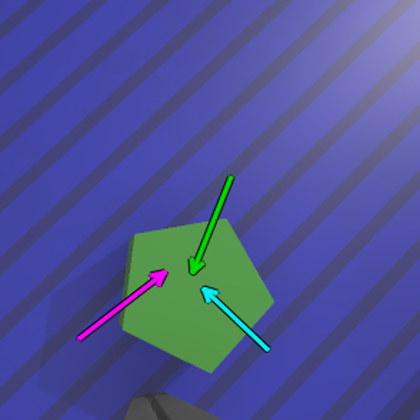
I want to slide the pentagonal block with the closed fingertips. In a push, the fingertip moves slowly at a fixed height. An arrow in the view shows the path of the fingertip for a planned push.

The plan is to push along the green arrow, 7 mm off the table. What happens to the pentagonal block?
It slides along with almost no turn.
